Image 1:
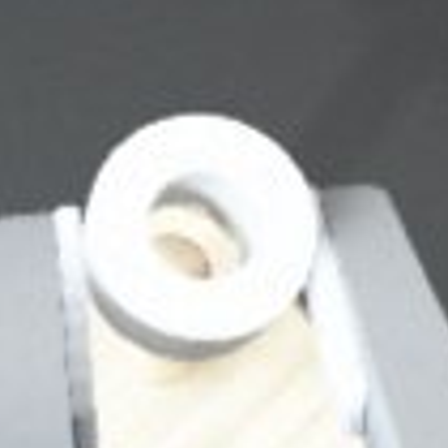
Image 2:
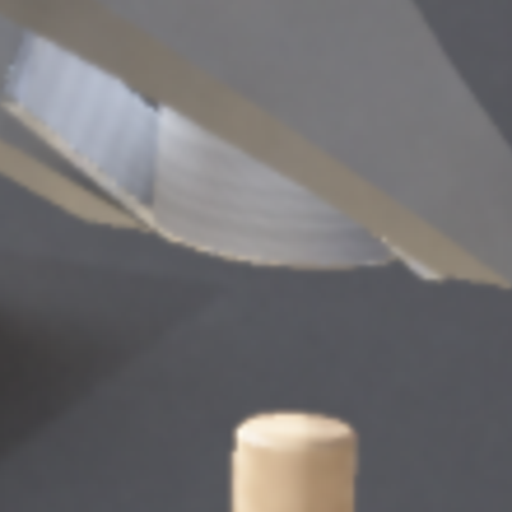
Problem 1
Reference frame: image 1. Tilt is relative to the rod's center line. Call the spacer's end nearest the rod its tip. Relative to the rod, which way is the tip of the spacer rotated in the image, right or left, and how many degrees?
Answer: Left, 6 degrees
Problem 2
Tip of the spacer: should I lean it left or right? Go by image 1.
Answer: Right.
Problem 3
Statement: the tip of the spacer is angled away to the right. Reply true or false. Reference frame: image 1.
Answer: false
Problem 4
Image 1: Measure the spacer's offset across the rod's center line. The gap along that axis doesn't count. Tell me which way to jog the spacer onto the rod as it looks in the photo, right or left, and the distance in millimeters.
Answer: Left, 1.1 millimeters
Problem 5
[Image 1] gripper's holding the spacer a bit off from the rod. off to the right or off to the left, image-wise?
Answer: to the right
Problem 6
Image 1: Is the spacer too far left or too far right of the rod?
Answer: right
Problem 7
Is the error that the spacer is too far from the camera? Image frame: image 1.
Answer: No
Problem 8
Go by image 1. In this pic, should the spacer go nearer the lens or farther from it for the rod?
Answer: Farther
